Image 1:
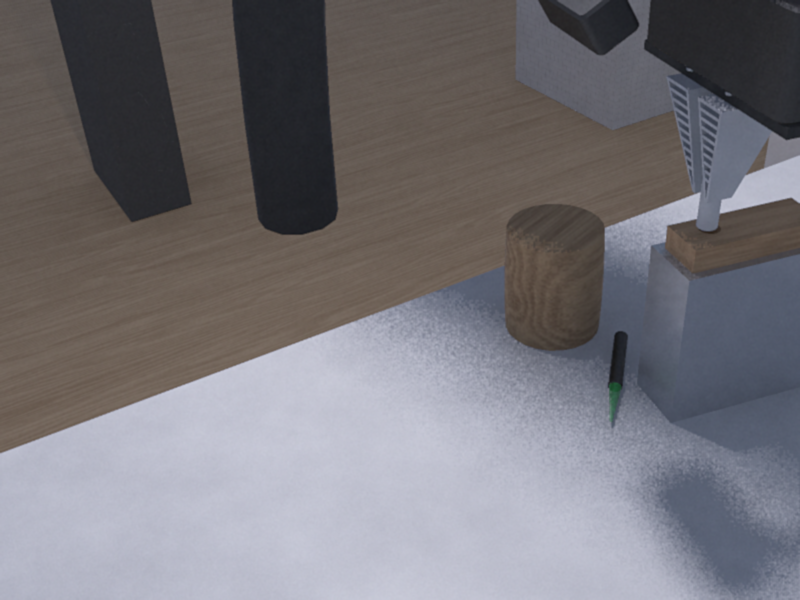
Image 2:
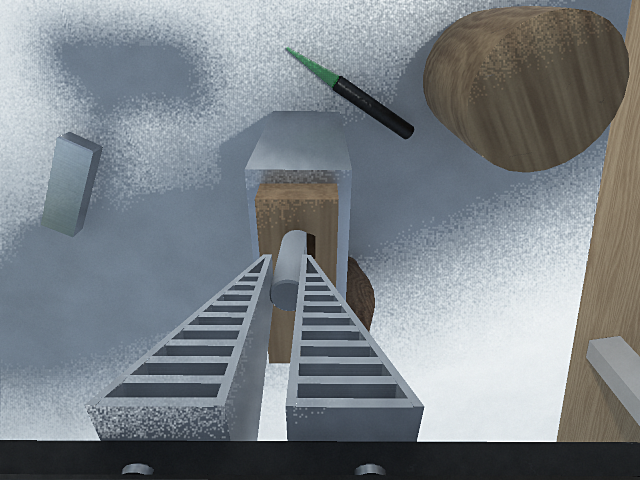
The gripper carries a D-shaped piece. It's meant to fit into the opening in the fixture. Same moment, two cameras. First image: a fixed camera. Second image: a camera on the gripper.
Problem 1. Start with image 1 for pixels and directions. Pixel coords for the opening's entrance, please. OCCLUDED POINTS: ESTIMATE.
x=709, y=228
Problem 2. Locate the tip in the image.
x=706, y=226
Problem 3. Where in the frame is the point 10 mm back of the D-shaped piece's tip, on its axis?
x=708, y=210
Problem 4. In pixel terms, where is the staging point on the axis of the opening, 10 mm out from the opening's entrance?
x=711, y=212
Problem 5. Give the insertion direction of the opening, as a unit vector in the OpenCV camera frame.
[0.06, 0.82, 0.56]
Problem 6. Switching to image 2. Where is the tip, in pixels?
x=297, y=243
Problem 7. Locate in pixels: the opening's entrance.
x=305, y=247
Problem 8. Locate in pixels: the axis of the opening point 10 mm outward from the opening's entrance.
x=304, y=262
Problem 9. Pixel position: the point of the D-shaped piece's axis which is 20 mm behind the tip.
x=292, y=275
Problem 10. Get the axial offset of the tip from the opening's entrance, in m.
0.0036
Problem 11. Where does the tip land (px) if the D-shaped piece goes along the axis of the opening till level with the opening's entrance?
x=298, y=238
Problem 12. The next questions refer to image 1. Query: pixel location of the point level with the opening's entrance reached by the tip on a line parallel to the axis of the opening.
x=705, y=231
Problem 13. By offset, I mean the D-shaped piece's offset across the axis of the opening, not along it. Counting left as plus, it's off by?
1.7 mm
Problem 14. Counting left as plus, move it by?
-1.7 mm
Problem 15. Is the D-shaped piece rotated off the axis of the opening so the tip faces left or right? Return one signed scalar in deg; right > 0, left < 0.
0
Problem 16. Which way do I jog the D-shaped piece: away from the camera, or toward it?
away
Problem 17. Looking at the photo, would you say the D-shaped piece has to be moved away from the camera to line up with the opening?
Yes
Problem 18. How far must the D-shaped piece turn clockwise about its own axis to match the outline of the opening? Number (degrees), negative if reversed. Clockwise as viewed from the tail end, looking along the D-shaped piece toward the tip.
0
